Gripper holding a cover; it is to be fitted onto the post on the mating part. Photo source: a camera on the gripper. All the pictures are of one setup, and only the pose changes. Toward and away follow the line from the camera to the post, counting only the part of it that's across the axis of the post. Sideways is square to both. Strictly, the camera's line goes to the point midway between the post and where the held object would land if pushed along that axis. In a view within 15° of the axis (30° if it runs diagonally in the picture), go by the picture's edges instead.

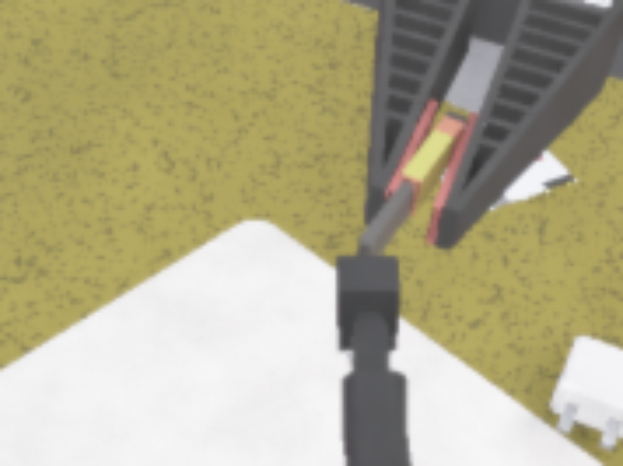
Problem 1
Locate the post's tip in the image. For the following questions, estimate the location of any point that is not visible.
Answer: [361, 258]

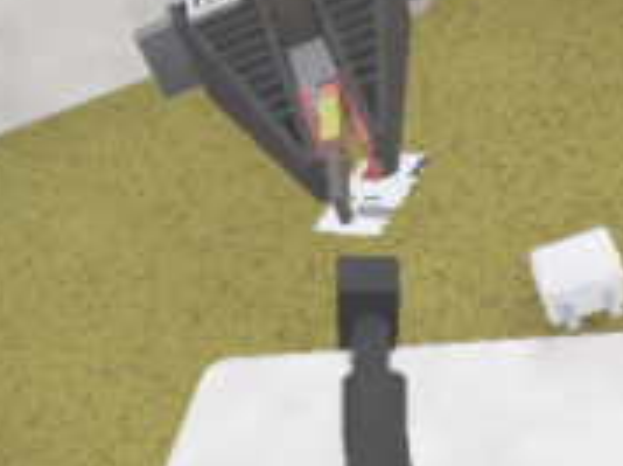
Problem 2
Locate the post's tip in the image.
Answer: [341, 211]

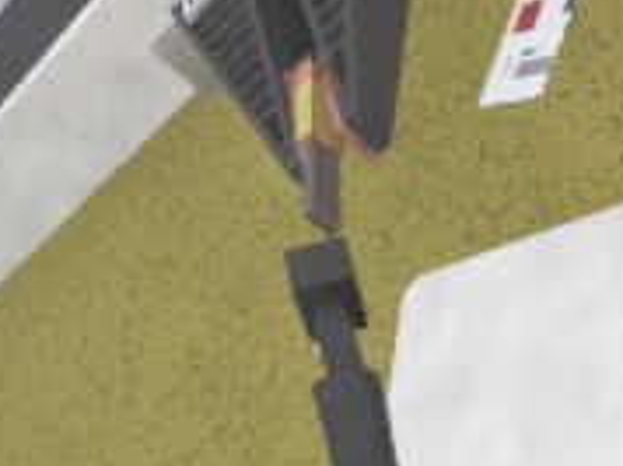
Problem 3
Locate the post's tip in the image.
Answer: [322, 225]

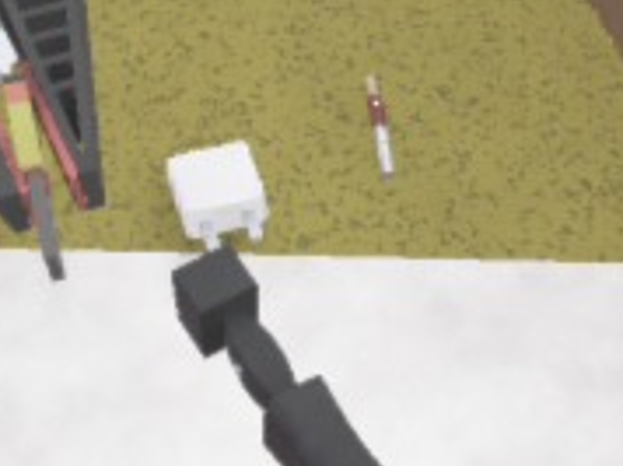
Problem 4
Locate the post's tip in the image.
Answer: [55, 270]

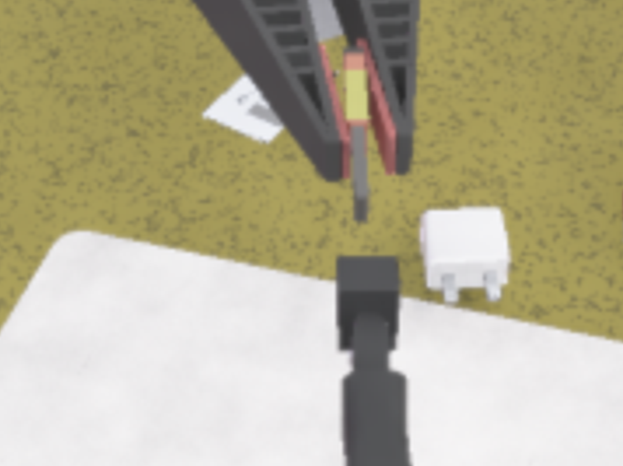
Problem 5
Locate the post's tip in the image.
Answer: [361, 210]

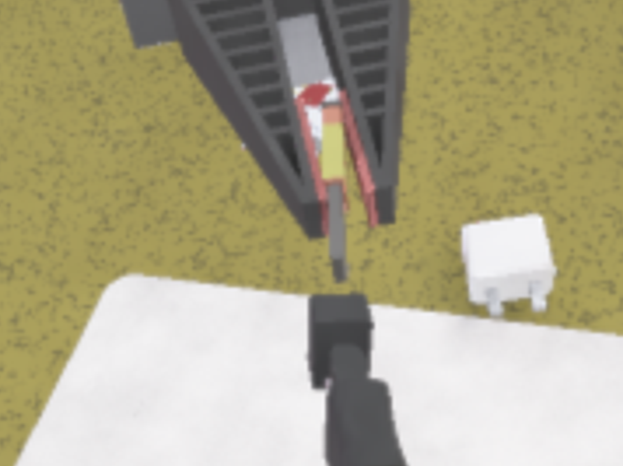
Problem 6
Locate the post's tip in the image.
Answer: [339, 271]

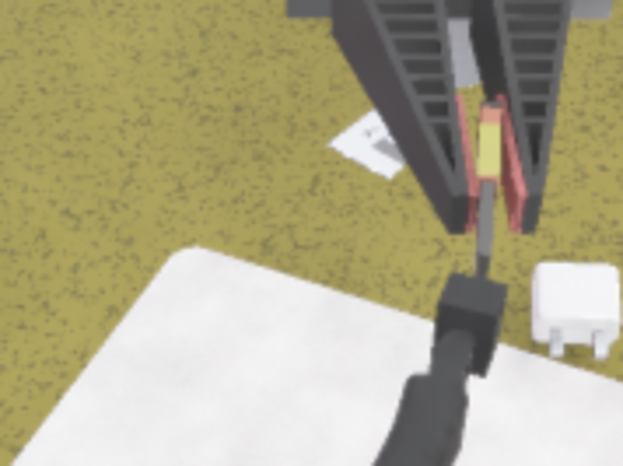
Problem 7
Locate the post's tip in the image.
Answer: [482, 267]

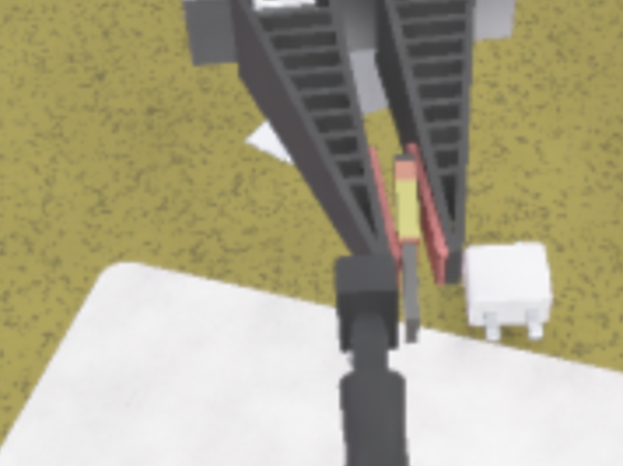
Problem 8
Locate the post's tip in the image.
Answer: [412, 333]
